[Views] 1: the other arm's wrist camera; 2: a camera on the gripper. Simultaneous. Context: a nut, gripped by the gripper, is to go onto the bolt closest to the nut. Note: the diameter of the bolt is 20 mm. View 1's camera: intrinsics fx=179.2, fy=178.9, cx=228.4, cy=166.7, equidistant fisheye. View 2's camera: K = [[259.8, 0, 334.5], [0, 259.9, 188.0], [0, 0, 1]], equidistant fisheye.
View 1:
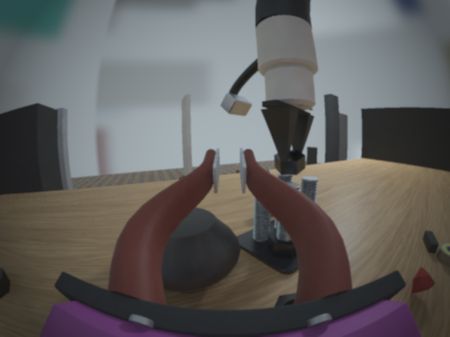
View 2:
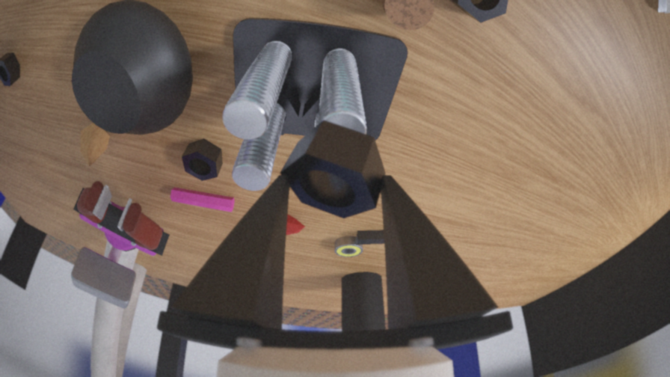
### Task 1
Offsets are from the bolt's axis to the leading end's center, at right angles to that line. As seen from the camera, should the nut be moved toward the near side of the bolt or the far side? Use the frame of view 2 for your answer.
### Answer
near
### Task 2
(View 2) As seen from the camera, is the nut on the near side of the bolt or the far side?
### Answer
far
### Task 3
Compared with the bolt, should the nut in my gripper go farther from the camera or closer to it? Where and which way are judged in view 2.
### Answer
It should go closer to the camera.
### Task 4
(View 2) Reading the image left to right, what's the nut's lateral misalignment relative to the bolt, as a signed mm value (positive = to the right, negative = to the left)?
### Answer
-1 mm
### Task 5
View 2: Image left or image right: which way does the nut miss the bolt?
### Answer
Image left
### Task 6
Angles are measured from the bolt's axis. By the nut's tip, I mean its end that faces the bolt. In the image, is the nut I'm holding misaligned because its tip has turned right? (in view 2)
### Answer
Yes
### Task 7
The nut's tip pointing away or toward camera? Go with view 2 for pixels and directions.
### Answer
toward
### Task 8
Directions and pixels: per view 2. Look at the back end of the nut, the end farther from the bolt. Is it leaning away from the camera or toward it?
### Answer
Away
